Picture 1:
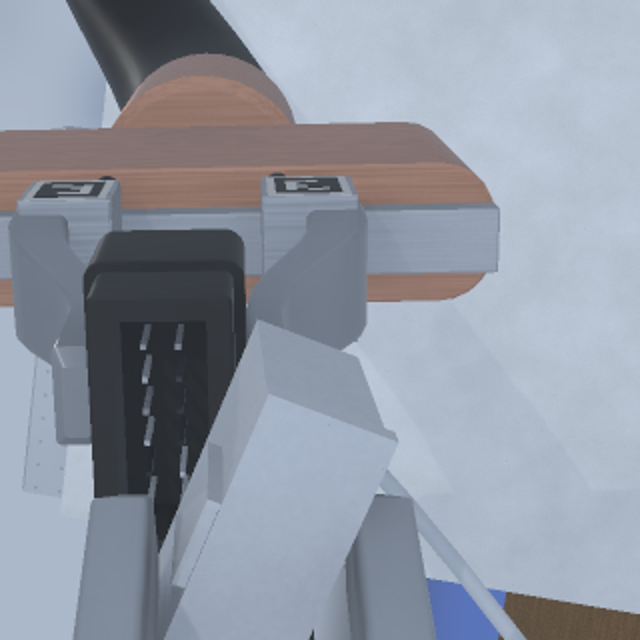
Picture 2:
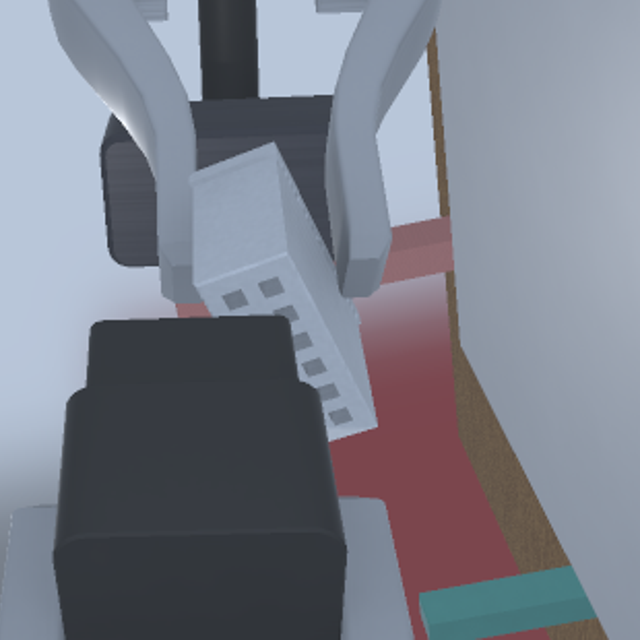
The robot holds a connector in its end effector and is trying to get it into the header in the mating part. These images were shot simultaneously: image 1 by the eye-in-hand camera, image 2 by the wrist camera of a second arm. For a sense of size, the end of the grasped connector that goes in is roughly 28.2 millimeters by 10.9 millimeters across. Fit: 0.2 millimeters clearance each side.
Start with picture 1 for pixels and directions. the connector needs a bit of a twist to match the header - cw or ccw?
ccw
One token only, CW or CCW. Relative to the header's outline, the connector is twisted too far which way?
CW
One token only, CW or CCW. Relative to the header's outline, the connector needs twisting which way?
CCW
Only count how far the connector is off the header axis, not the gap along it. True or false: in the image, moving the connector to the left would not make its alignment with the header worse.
True
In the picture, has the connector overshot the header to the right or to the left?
It has overshot to the right.
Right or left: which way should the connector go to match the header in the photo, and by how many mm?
Left, 10.5 mm
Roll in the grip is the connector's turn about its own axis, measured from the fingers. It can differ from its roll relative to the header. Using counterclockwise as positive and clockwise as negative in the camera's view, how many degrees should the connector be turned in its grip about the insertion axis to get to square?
+23°
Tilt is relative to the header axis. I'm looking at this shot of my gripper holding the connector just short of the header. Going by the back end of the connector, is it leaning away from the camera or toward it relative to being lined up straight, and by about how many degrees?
Toward the camera, 2°
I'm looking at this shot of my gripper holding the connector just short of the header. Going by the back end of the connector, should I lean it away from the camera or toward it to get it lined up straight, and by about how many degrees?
Away from the camera, 2°
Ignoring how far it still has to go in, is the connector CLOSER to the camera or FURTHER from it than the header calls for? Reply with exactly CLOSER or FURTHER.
CLOSER
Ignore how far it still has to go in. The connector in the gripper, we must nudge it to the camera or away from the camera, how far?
Away from the camera, 6.9 mm.
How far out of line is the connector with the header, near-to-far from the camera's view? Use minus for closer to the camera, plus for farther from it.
-6.9 mm
